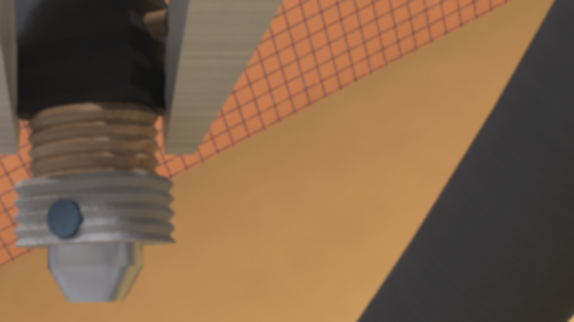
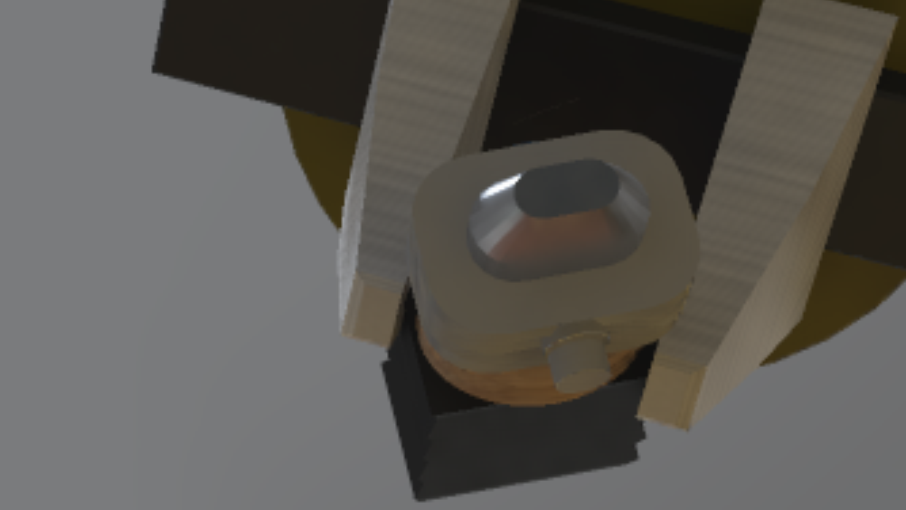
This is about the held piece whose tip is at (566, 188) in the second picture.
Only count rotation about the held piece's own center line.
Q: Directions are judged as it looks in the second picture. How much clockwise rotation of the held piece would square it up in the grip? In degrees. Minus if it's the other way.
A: 29

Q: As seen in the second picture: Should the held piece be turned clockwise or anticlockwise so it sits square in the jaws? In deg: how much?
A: Clockwise, 29°

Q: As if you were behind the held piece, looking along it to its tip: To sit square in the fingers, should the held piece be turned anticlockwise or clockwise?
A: Anticlockwise
